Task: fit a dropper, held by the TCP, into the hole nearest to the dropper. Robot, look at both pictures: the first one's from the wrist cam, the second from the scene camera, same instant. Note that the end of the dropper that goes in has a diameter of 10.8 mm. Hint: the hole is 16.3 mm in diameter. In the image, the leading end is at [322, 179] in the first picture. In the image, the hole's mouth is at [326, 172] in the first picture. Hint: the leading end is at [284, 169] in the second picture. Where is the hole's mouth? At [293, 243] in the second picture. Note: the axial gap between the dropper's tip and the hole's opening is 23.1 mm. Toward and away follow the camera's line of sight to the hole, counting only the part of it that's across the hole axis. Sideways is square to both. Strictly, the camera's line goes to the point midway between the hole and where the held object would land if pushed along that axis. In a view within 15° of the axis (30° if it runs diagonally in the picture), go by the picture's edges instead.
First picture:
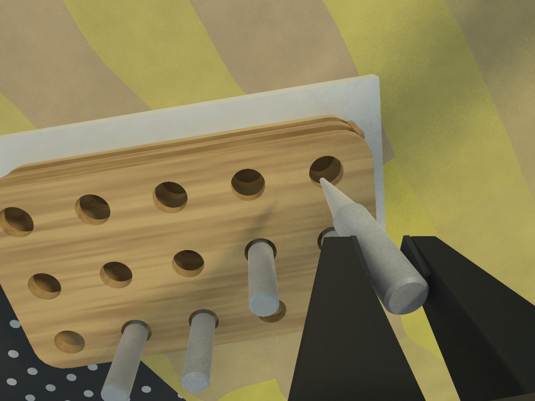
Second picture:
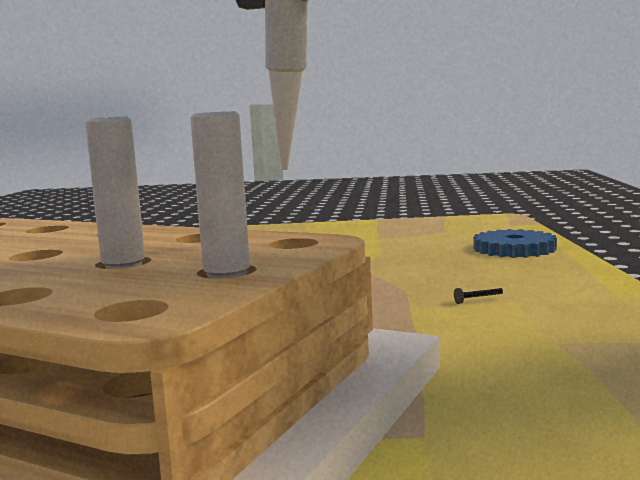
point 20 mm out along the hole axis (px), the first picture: [334, 188]
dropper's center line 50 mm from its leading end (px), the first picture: [371, 247]
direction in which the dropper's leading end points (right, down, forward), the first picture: [-0.19, -0.46, 0.87]
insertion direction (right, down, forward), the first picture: [-0.05, -0.41, 0.91]
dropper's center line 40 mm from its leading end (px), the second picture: [286, 41]
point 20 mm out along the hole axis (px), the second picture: [289, 181]
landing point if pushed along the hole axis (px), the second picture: [288, 238]
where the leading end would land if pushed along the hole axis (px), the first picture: [313, 161]
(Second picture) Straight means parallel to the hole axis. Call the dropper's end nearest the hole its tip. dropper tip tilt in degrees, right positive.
-4
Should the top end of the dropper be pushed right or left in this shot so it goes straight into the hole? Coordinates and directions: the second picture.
Left.
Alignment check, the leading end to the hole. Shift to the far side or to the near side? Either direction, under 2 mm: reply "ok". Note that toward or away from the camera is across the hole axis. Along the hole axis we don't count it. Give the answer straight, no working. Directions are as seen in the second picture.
near side
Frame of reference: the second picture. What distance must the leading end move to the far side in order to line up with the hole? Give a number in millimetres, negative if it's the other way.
-8
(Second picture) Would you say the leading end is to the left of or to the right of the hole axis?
left
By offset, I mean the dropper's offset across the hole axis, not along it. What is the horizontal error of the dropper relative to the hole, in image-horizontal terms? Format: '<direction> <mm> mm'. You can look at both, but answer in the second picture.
left 1 mm
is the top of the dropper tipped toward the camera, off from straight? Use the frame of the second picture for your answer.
yes
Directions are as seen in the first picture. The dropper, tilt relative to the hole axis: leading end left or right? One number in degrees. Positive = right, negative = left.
-6
